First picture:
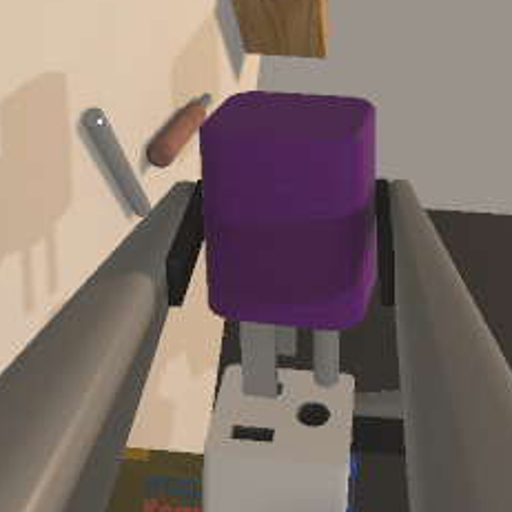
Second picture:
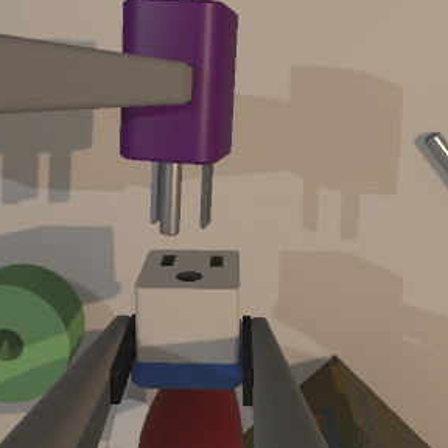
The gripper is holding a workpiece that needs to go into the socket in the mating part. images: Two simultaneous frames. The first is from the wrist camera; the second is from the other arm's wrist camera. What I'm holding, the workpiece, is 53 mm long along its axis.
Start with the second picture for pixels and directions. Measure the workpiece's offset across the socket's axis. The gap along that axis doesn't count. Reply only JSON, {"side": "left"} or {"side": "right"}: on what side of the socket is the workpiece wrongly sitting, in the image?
{"side": "left"}
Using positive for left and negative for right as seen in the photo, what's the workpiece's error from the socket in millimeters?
+3.8 mm
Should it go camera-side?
No.
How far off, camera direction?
2.3 mm too close to the camera.
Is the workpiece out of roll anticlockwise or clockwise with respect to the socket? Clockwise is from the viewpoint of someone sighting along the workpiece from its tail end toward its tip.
Clockwise
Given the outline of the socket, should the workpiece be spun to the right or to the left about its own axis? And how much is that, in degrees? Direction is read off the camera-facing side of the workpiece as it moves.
Right, 9 degrees
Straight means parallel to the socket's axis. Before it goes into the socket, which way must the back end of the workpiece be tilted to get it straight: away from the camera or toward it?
The back end must be tilted 3° toward the camera.
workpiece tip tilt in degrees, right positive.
-3
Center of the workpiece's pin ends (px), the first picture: x=296, y=377
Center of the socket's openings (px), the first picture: x=283, y=411
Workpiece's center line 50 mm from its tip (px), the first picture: x=290, y=129
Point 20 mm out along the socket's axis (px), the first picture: x=286, y=324
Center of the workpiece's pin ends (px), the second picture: x=175, y=228
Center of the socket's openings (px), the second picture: x=191, y=267
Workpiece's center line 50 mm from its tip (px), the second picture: x=183, y=18
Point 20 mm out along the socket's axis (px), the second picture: x=190, y=191
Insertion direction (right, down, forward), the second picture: [-0.01, 0.97, 0.22]
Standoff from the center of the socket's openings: 11.2 mm
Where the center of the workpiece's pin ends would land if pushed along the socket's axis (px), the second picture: x=176, y=271
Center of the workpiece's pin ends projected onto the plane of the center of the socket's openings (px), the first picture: x=294, y=426
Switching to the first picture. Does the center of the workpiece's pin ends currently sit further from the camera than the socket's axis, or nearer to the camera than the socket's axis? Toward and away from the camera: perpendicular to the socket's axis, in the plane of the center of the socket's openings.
Nearer
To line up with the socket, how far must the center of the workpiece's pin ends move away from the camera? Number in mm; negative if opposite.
+3.8
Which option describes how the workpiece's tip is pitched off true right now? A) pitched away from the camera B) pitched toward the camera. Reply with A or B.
B
